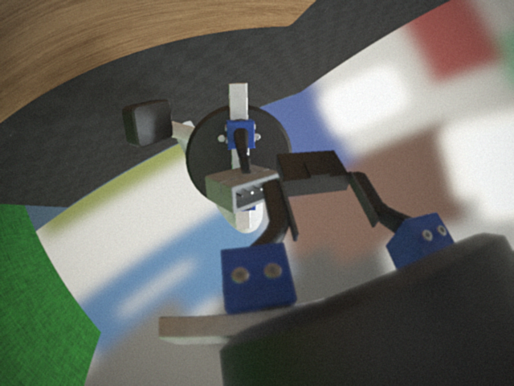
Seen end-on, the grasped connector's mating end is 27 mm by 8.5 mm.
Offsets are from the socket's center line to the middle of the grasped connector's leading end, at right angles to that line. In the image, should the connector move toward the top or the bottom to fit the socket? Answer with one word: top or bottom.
bottom
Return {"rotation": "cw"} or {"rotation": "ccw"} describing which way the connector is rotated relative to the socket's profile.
{"rotation": "ccw"}
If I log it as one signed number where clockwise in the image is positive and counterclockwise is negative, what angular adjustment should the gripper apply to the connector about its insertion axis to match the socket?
11°
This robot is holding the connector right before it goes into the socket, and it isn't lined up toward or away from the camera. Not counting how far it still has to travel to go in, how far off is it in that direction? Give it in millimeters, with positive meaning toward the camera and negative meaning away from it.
-6.9 mm
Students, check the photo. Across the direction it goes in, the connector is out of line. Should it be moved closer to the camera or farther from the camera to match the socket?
Closer
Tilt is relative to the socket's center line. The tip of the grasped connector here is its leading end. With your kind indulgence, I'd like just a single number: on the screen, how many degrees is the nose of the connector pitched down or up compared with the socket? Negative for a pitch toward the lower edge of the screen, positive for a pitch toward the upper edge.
+36°
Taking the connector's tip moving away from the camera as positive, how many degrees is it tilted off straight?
22°
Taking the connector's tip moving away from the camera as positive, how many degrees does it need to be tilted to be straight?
-22°
